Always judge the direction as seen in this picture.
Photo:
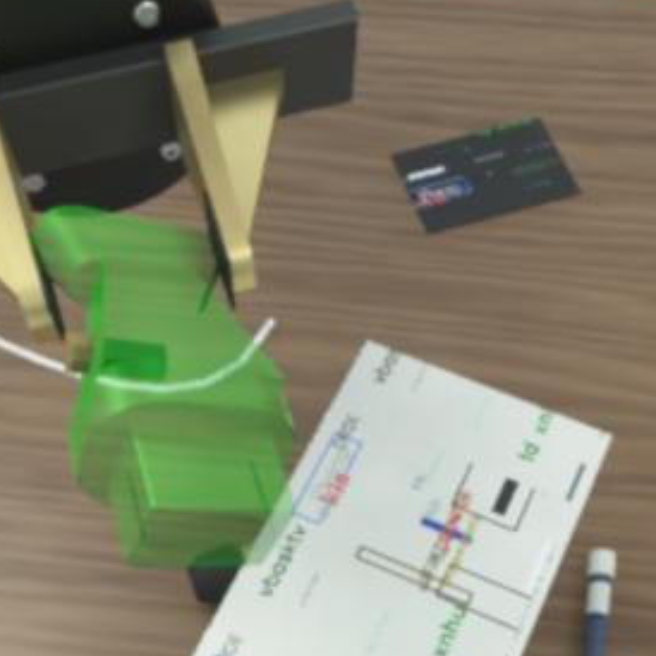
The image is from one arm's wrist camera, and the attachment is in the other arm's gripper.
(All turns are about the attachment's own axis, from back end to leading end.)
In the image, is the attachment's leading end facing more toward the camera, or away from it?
toward
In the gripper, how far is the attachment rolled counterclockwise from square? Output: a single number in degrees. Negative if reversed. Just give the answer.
-27
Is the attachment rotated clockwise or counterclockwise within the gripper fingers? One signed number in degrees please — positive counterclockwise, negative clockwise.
-27
